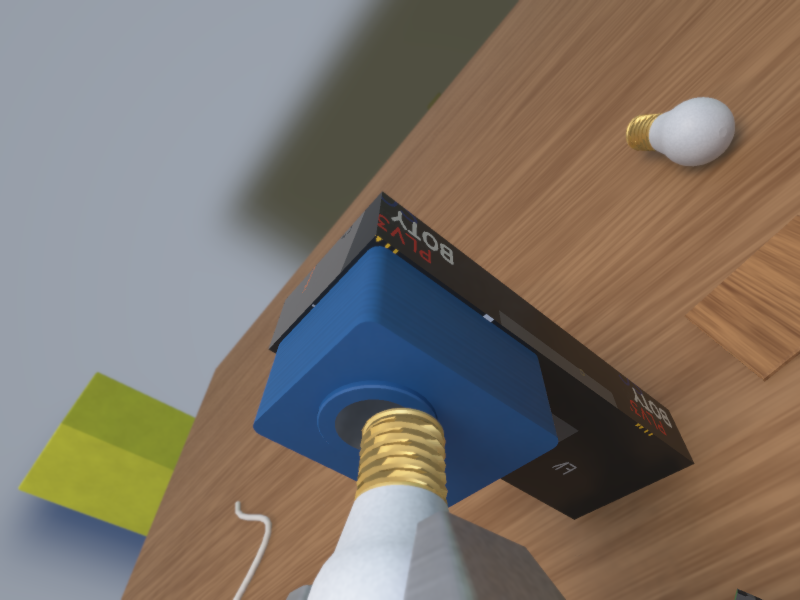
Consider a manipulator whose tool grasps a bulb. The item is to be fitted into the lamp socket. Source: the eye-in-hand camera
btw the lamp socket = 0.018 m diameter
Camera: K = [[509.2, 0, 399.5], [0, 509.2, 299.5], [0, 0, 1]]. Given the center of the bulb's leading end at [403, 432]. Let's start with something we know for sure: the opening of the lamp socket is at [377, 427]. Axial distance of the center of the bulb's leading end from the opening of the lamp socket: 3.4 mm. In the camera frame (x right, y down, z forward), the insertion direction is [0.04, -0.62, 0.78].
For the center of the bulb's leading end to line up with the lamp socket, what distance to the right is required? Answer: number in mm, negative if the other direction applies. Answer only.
-5.6
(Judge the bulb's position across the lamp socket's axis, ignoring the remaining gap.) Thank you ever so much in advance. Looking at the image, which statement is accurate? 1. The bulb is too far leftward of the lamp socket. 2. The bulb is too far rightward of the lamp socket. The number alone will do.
2
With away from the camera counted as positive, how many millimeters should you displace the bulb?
3.3 mm
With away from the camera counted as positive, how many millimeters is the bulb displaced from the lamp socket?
-3.3 mm
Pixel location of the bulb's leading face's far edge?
[401, 455]
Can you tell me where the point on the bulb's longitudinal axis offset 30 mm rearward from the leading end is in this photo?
[397, 590]
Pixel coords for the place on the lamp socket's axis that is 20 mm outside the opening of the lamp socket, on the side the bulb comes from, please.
[369, 517]
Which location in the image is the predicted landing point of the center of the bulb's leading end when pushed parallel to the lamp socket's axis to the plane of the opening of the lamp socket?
[404, 419]
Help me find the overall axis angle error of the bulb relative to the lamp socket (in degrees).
0°
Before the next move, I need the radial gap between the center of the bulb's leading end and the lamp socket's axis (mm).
6.5 mm
